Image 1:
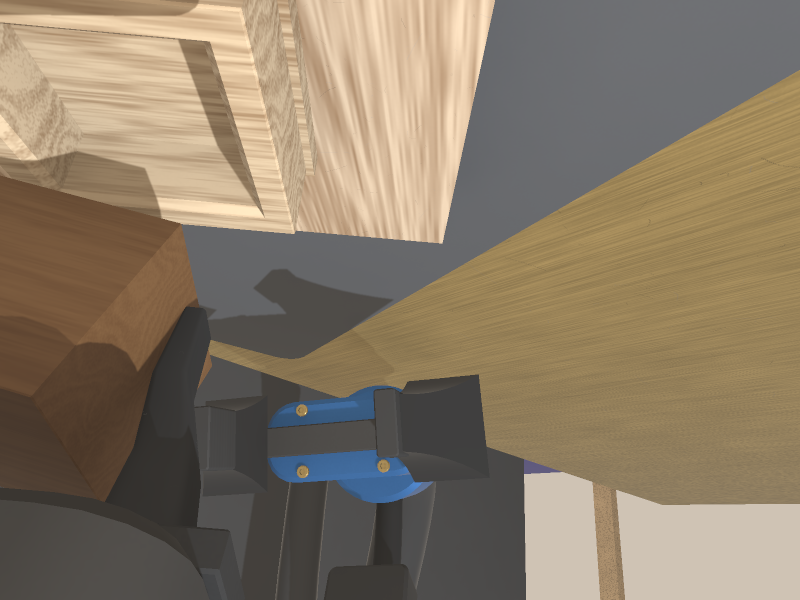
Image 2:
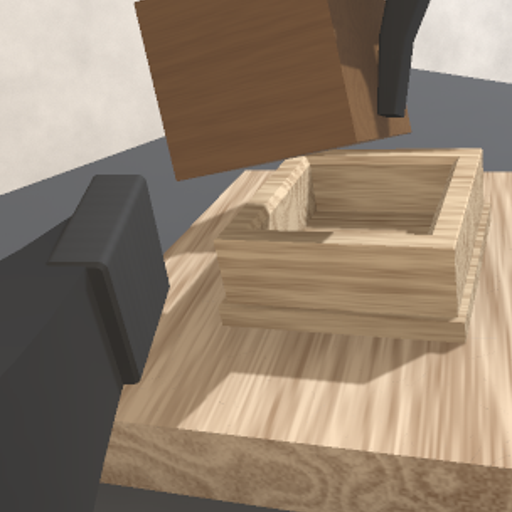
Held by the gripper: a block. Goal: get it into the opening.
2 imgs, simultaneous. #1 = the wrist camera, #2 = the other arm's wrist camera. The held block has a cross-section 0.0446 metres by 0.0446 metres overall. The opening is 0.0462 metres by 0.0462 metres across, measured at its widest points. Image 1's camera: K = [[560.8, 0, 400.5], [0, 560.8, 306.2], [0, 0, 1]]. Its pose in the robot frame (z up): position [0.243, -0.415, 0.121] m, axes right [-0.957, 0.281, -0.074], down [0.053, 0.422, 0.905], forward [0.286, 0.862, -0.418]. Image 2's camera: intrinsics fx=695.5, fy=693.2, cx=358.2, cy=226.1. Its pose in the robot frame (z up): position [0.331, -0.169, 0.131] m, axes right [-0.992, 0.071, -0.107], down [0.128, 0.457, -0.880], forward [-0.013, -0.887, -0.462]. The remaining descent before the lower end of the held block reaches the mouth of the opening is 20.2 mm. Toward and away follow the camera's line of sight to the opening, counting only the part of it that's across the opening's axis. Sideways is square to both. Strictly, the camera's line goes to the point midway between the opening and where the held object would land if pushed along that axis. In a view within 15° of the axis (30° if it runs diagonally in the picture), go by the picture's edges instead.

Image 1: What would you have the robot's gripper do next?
Swing the block's rear end 19° to the right and 10° further from the camera, pivoting on its leading end. Move the block 6 mm to the left and 23 mm nearer to the camera. Then push it straight in.
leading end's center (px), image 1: (104, 277)
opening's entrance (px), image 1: (116, 136)
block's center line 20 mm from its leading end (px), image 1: (42, 344)
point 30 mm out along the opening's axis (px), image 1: (67, 269)
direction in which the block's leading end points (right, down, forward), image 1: [0.25, -0.69, 0.68]
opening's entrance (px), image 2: (359, 190)
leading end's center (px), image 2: (303, 155)
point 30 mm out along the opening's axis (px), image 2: (347, 87)
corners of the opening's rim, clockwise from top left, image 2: (309, 158), (452, 158), (425, 231), (254, 225)
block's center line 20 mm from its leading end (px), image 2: (285, 74)
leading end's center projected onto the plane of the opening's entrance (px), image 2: (314, 227)
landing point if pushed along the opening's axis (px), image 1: (130, 201)
